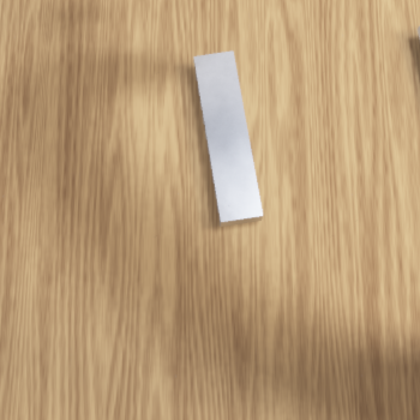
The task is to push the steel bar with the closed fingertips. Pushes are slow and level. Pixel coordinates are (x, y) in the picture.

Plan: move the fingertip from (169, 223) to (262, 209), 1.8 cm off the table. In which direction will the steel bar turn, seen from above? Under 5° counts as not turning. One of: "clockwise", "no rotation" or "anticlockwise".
anticlockwise

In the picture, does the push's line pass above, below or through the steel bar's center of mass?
Below it

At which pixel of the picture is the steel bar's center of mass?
(227, 137)
